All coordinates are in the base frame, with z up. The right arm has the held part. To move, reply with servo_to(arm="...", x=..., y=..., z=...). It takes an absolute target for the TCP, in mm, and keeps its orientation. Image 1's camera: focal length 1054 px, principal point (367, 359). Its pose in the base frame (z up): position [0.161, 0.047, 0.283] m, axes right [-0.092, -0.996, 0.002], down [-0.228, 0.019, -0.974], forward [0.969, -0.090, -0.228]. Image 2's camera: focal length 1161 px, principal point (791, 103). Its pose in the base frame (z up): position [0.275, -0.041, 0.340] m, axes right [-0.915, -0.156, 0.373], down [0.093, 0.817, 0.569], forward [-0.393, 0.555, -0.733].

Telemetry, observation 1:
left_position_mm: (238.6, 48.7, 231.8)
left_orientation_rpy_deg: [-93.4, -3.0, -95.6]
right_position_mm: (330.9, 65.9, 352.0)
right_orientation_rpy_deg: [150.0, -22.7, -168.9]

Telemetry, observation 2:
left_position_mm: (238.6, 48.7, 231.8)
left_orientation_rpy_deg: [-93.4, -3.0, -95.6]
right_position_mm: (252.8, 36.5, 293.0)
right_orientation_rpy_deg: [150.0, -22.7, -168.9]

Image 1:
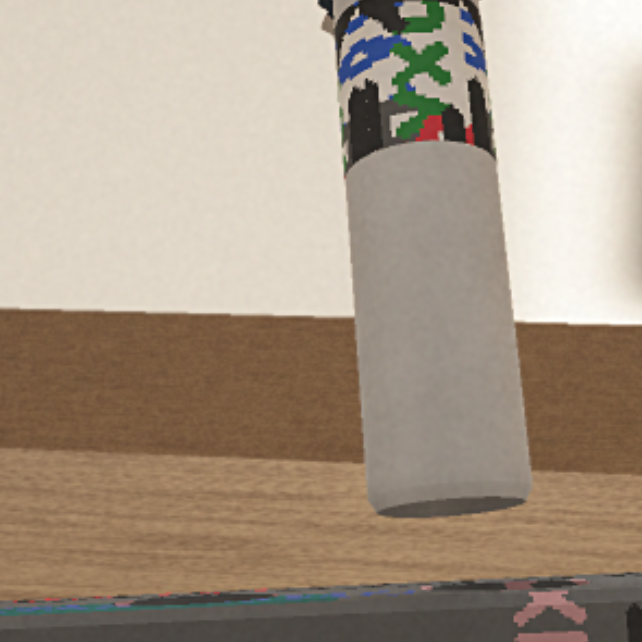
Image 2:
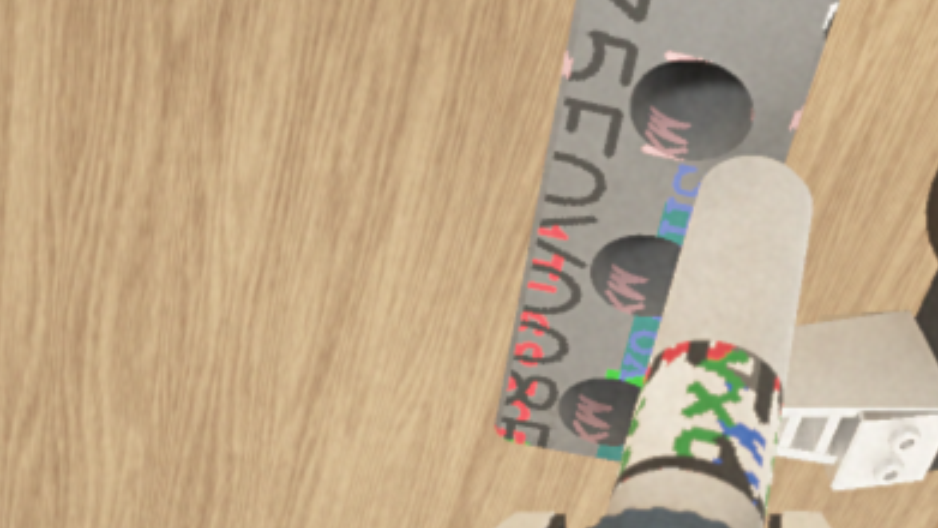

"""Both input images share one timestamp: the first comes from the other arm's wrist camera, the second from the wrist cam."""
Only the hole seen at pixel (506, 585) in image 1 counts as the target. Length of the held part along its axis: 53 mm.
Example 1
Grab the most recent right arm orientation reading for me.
[150.0, -22.7, -168.9]
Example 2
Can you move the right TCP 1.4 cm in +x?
servo_to(arm="right", x=266.8, y=36.5, z=293.0)
